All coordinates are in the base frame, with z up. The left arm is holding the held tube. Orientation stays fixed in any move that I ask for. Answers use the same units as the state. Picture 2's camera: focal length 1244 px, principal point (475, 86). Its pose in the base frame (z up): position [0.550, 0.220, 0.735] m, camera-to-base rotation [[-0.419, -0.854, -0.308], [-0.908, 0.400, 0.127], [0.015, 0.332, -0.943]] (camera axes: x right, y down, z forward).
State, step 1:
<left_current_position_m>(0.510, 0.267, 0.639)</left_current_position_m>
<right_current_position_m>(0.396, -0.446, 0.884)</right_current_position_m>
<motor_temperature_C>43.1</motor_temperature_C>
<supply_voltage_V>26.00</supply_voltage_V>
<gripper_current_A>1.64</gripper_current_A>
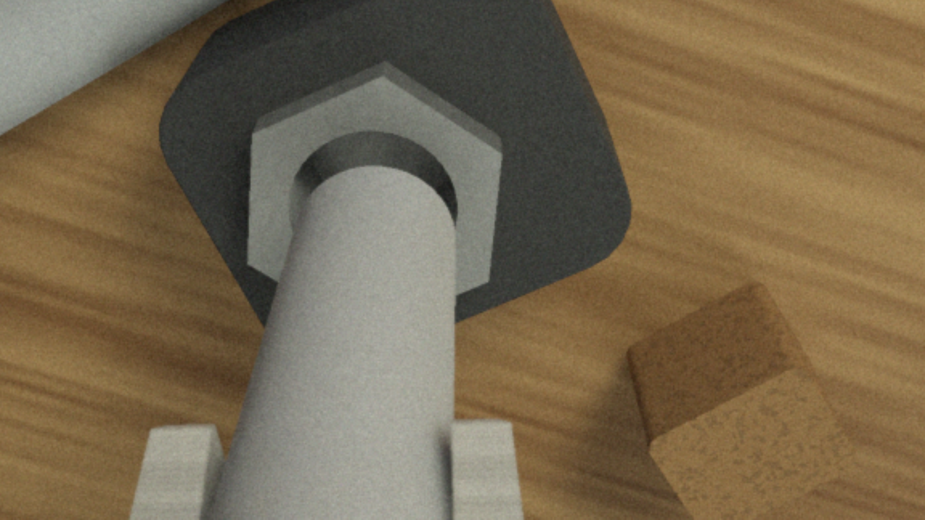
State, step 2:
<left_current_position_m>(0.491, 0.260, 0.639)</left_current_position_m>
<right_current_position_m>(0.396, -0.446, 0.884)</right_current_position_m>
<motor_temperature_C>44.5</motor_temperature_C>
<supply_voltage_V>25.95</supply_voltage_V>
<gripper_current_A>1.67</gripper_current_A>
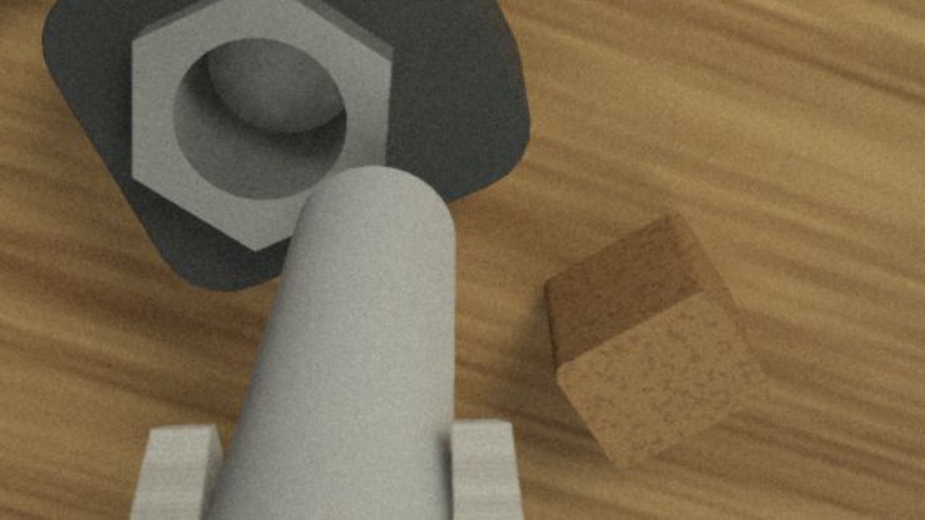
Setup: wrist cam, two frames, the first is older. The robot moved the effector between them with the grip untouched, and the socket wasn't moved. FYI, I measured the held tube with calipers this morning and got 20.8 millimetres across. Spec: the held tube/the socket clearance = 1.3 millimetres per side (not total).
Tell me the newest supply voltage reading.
25.95 V
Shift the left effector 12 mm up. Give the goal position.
(0.491, 0.260, 0.651)
